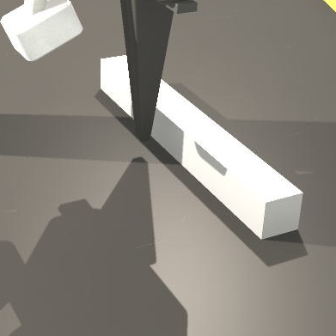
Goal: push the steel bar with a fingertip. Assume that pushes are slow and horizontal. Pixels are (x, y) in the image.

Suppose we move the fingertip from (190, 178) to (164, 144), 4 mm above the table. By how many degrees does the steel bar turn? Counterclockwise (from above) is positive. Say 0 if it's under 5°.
0
